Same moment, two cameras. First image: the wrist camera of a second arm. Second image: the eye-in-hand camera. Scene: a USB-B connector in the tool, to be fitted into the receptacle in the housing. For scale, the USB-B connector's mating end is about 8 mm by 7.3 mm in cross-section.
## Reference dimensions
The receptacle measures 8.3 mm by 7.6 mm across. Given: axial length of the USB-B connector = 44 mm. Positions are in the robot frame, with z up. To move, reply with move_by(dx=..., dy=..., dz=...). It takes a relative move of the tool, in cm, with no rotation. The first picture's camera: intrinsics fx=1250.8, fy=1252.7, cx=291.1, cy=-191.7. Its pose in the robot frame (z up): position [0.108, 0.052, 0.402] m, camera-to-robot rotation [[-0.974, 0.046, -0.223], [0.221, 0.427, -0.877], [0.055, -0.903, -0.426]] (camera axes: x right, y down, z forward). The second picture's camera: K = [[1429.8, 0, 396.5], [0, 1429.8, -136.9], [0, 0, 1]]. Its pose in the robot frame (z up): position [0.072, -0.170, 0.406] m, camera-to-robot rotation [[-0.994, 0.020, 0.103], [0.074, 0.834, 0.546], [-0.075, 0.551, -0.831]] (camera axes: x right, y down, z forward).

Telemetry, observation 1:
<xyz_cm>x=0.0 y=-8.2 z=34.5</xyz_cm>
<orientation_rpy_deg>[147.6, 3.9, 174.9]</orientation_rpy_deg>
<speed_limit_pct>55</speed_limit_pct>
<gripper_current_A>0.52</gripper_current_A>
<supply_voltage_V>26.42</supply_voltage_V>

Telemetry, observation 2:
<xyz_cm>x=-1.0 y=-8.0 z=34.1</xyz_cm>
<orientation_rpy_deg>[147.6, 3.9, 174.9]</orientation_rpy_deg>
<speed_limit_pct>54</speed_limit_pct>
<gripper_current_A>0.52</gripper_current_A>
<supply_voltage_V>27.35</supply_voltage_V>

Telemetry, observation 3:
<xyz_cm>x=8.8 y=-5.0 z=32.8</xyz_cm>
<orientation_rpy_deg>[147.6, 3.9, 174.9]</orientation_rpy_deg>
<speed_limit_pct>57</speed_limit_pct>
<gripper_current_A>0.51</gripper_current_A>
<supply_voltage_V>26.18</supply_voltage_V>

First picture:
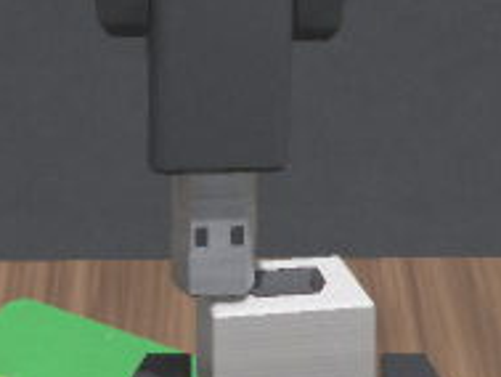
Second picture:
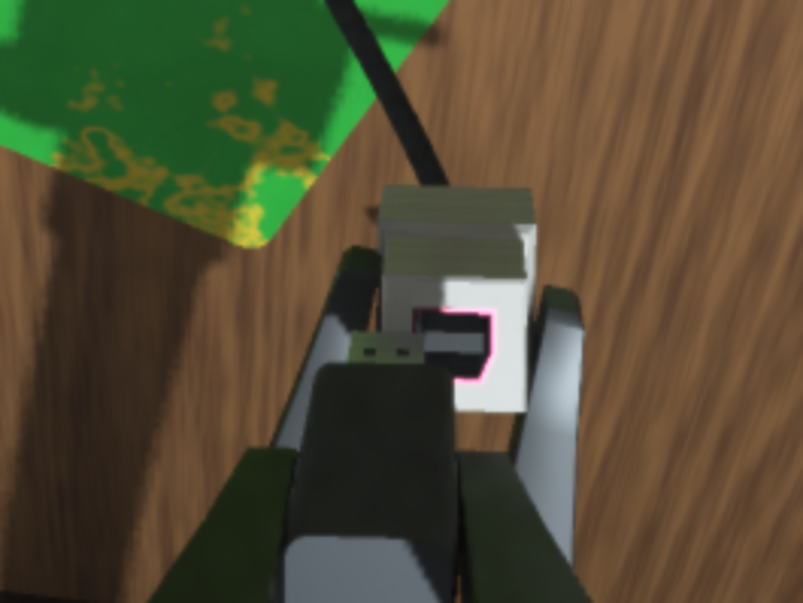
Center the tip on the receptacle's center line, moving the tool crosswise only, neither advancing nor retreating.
move_by(dx=-0.7, dy=-0.1, dz=-0.1)

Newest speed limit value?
57%
